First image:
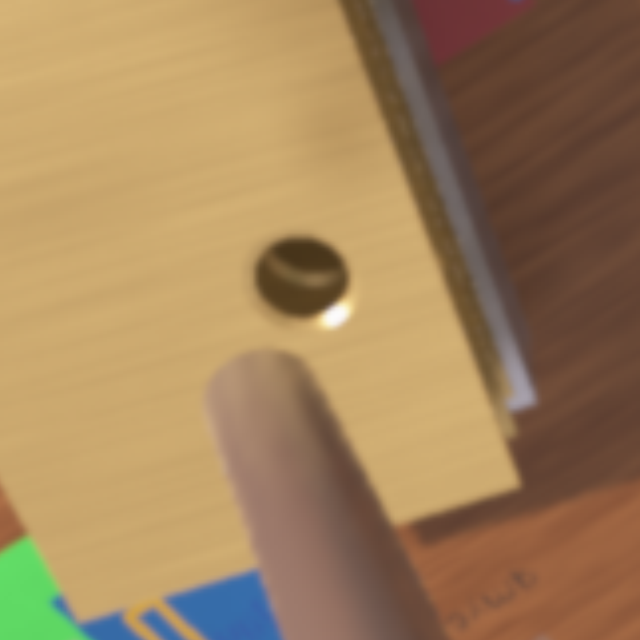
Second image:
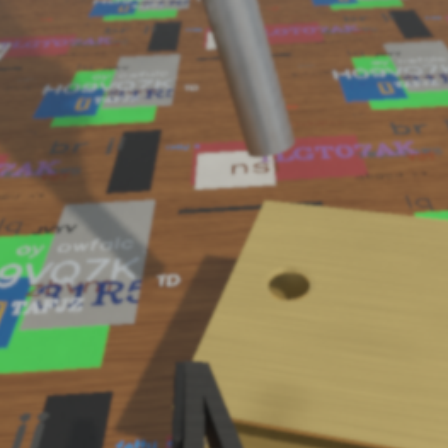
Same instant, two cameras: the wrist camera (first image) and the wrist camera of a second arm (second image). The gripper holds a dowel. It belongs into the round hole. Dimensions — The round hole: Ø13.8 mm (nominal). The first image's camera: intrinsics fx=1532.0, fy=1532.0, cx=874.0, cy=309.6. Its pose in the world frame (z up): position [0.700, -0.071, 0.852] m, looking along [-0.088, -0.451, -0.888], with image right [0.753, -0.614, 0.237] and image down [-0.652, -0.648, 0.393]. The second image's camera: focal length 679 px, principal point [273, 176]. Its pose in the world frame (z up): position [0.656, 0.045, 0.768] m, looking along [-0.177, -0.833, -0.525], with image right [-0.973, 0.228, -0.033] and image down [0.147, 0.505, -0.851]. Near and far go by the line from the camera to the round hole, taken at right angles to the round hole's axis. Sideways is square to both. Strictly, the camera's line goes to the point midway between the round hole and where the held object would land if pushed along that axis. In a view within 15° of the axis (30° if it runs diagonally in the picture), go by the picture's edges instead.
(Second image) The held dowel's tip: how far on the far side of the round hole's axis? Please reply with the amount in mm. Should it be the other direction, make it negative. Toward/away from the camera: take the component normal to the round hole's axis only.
-4.8
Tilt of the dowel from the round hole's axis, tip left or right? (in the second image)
Right
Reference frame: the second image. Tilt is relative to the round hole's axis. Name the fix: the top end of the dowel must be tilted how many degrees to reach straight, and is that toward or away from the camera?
10 degrees toward the camera
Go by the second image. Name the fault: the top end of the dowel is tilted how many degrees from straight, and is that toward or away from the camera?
10 degrees away from the camera
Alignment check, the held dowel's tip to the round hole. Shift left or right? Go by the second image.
Right
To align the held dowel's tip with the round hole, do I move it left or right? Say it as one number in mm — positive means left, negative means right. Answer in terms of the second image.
-3.9
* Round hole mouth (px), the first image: [301, 279]
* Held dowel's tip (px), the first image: [263, 399]
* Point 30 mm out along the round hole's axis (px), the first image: [280, 363]
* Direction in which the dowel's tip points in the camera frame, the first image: [-0.50, -0.40, 0.77]
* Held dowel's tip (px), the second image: [271, 147]
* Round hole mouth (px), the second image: [289, 283]
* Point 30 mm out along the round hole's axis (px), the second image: [287, 206]
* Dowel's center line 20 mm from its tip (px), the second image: [251, 78]
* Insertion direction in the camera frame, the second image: [0.03, 0.85, 0.52]
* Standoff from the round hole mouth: 53.3 mm
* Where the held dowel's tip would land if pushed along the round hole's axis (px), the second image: [277, 293]
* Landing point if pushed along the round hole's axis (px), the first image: [305, 241]
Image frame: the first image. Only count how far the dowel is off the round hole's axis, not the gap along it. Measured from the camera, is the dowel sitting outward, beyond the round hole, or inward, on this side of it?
Inward
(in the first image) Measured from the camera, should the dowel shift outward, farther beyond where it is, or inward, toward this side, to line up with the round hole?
Outward
